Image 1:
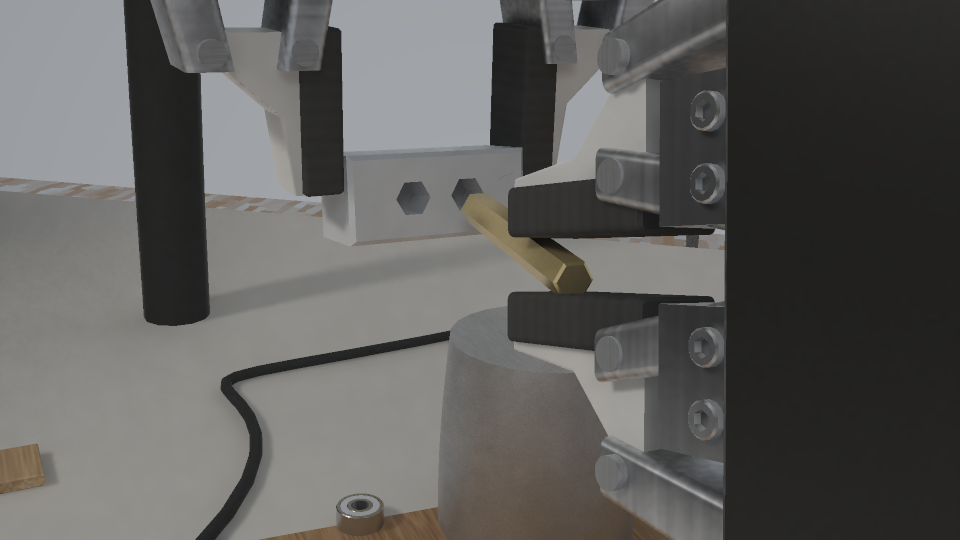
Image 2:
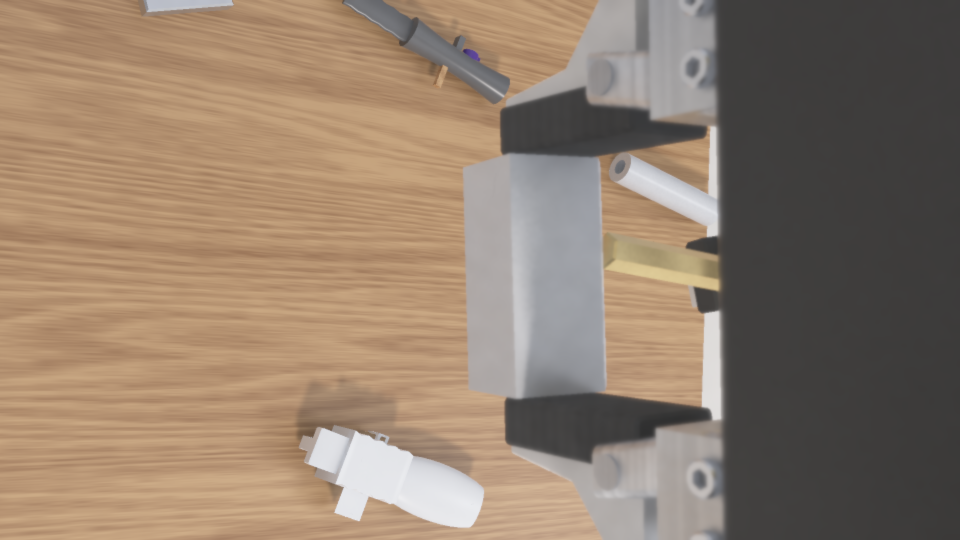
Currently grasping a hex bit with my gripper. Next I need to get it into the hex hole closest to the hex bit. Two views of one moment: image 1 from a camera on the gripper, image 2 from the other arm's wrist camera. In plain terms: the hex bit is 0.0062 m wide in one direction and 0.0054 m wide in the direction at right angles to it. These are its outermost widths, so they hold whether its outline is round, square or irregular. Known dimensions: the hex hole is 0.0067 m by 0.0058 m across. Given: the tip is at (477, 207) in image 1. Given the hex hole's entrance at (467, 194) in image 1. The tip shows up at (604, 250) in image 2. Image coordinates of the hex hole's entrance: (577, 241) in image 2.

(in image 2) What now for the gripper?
Tilt the hex bit's tail end 9 deg toward the top of the picture and 8 deg nearer to the camera, pivoting on its tip. Shift the hex bit 1.4 mm toward the top of the picture and 1.8 mm nearer to the camera. Then guide it straight in.
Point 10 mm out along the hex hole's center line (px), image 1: (492, 198)
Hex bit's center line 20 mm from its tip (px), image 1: (516, 237)
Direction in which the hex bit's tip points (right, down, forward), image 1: [-0.32, -0.30, 0.90]
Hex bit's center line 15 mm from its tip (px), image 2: (669, 263)
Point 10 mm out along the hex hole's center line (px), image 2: (629, 241)
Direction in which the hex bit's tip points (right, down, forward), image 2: [-0.82, -0.14, -0.55]
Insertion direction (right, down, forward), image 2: [-0.90, 0.01, -0.44]
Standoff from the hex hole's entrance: 6.2 mm
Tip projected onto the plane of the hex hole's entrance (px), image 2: (571, 250)
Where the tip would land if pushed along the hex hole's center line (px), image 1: (461, 204)
